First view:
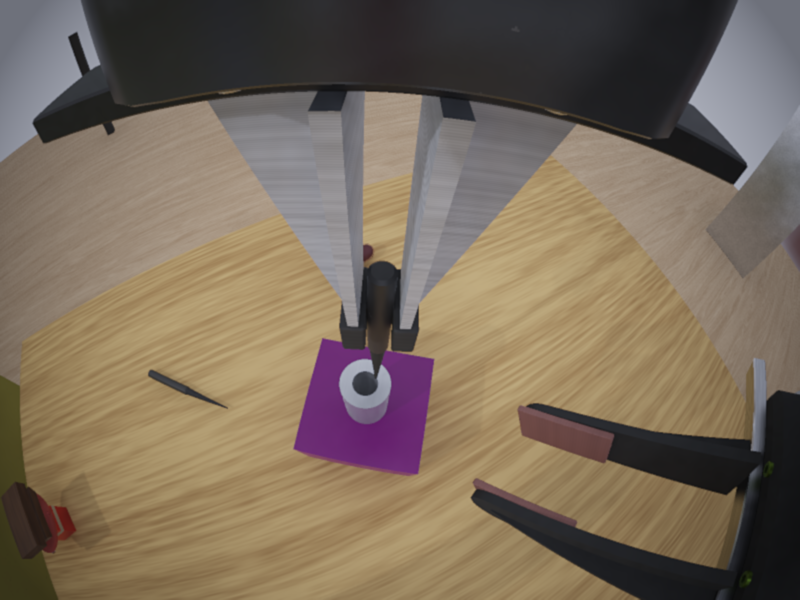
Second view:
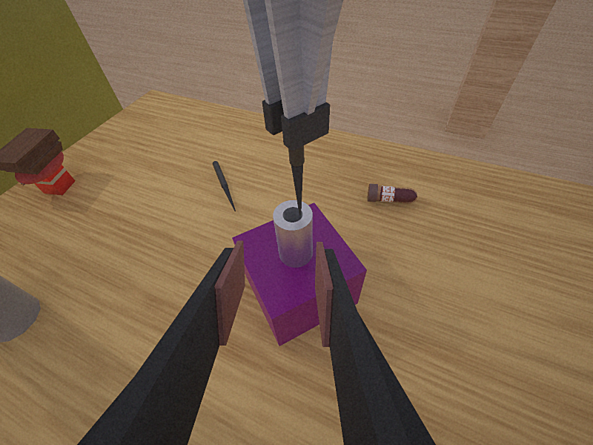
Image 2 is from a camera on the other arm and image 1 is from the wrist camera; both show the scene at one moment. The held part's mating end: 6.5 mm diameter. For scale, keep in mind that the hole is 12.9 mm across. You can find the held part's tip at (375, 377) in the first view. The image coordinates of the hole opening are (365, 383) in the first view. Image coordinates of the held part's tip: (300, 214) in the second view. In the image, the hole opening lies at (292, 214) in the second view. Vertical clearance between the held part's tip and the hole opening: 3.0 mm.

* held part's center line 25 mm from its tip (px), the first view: (376, 360)
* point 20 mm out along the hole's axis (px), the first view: (364, 370)
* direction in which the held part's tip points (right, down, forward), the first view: [-0.08, 0.50, 0.86]
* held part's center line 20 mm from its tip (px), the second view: (298, 192)
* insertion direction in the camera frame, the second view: [0.05, 0.63, 0.78]
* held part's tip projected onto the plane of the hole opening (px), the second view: (300, 217)
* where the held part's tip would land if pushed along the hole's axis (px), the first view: (375, 379)
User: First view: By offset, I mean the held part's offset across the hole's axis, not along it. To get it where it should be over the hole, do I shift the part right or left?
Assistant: left
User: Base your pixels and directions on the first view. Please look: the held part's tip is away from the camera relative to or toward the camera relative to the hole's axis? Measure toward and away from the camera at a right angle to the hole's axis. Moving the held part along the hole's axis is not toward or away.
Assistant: away
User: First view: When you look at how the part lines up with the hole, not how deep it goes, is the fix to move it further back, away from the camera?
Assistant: No
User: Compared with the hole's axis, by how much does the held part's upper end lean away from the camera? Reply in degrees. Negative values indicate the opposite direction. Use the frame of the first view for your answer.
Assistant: -1
